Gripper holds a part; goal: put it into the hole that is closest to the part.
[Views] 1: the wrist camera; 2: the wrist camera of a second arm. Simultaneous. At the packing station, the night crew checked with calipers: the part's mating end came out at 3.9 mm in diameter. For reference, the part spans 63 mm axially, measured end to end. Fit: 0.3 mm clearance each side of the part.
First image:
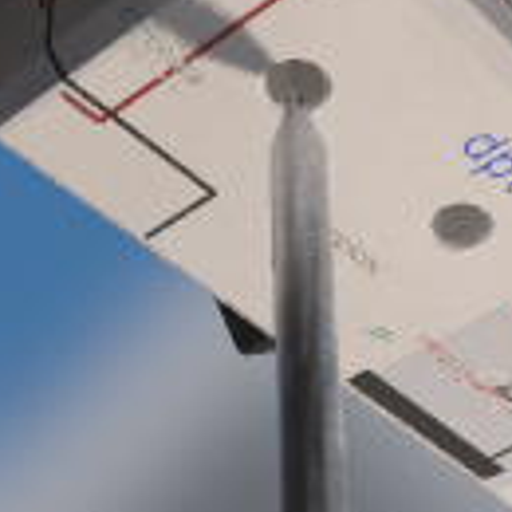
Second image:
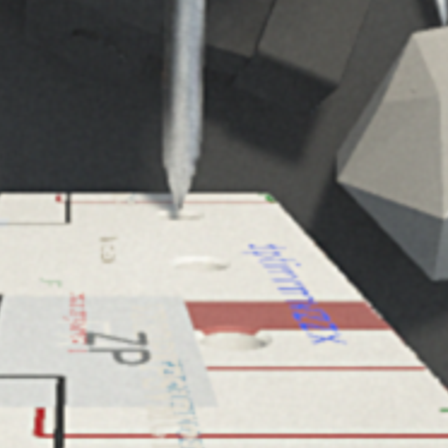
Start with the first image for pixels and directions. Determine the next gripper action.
It's lined up and straight, so push it straight in.
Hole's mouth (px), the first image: (294, 87)
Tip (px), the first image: (295, 93)
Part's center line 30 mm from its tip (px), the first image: (310, 439)
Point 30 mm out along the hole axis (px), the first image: (310, 430)
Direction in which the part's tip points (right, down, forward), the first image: [0.00, -0.78, 0.63]
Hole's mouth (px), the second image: (179, 215)
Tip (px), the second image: (179, 208)
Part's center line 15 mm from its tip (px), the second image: (183, 60)
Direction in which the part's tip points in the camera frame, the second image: [0.00, 0.96, 0.27]
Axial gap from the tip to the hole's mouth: 0.6 mm
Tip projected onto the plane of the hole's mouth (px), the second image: (179, 215)
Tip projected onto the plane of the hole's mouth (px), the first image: (294, 87)
